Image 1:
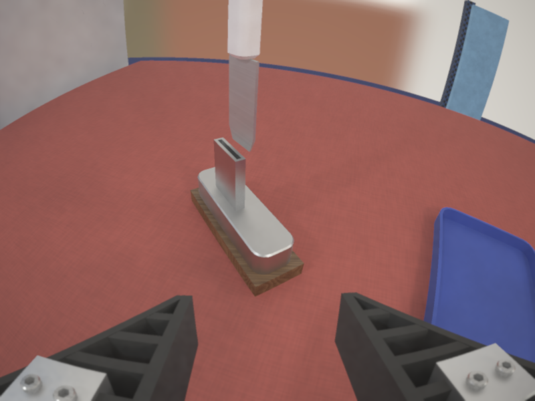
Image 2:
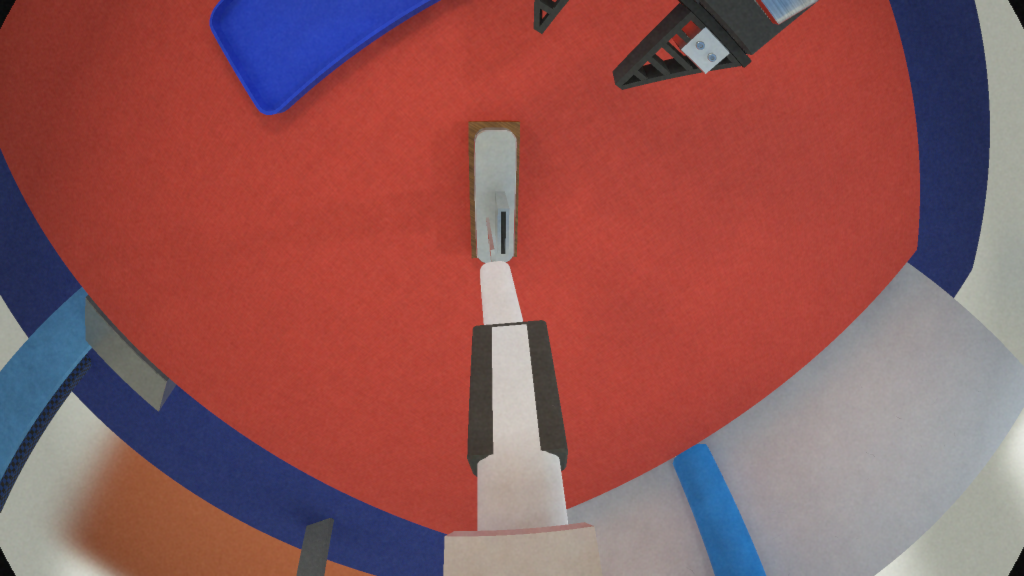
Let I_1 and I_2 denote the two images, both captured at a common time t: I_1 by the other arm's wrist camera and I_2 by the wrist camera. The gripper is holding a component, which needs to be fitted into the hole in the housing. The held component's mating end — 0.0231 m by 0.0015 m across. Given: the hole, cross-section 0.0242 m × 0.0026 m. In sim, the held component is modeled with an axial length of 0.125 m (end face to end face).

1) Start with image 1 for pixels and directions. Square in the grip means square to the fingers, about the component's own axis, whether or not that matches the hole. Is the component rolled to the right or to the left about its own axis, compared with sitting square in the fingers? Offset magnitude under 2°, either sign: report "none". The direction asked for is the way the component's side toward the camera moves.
none
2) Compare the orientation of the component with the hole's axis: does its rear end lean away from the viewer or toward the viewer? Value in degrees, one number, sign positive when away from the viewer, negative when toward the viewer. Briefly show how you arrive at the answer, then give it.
If it were straight, the component would be seen about 62° from end-on
It's seen about 59° from end-on
Its rear end leans 62 - 59 = 3° toward the viewer, so its tip points away from the viewer
=> -3
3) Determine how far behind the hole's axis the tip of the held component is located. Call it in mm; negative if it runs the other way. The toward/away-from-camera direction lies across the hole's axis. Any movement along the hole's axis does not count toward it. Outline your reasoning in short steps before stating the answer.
Image 1: tip at (241, 144), hole at (228, 148)
Image 2: tip at (488, 233), hole at (503, 233)
Let g be the gap along the axis, d the offset away from image 1's camera, and s the offset to the right in image 1
s ≈ 6.9 mm
In image 1 it looks 2.0 mm out along the axis: 0.87 g + 0.49 d - 0.01 s = 2.0
In image 2 it looks -7.5 mm across the axis (right is positive): -0.6 d - 0.8 s = -7.5
Solving: g = 0.5 mm, d = 3.3 mm
=> 3.3
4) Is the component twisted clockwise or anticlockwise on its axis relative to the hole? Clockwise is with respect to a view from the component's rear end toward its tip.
anticlockwise
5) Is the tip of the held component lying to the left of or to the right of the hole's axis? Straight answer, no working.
right
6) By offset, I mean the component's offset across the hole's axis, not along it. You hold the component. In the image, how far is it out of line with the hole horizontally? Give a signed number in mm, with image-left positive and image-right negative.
-6.9 mm
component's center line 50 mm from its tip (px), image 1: (243, 55)
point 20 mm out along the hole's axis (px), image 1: (228, 114)
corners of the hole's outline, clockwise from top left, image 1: (217, 140), (221, 139), (241, 158), (236, 159)
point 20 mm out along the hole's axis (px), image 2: (506, 249)
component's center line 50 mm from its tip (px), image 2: (495, 276)
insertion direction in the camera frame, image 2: [-0.09, -0.52, 0.85]
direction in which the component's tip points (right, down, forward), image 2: [-0.11, -0.48, 0.87]
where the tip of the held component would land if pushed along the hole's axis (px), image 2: (488, 233)
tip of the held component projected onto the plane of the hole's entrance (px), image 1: (241, 145)
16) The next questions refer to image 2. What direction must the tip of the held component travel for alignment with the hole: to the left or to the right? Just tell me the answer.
right
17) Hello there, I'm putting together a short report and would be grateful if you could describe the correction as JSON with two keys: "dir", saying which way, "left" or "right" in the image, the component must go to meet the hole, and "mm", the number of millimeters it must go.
{"dir": "right", "mm": 7.6}
